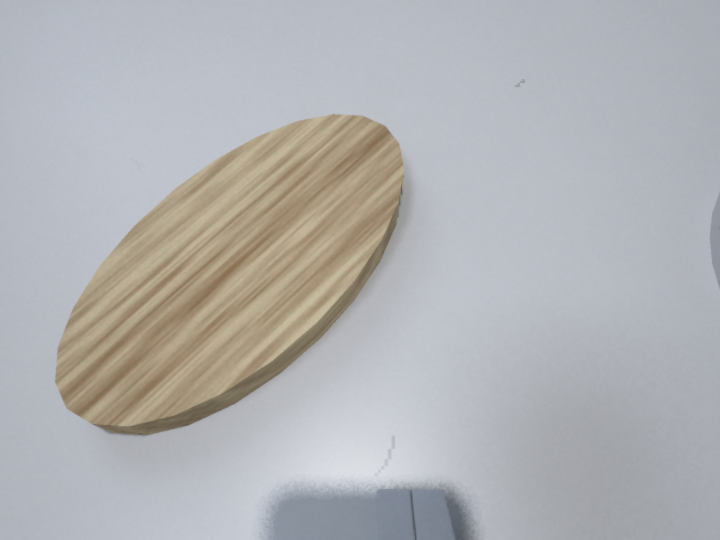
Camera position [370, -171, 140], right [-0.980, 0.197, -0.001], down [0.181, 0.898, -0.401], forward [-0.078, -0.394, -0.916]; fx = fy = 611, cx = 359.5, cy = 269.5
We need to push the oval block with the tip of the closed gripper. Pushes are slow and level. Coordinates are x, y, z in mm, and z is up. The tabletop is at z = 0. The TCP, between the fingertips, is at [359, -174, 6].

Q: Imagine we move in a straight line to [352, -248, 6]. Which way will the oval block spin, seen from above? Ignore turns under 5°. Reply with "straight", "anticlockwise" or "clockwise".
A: anticlockwise
